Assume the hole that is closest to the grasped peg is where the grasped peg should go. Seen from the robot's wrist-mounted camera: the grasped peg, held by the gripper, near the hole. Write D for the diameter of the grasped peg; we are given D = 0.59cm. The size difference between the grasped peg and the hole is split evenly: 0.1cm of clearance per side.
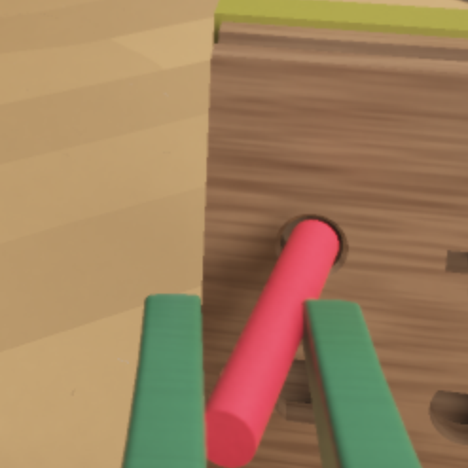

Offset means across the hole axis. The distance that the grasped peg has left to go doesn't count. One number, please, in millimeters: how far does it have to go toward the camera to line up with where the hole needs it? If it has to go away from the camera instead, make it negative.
-4 mm
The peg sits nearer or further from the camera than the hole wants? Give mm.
Nearer, 4 mm.
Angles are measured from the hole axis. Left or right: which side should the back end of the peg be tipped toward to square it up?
Right
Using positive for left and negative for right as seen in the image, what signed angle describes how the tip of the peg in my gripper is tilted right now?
-9.9°
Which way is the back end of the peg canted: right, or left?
It's canted left.
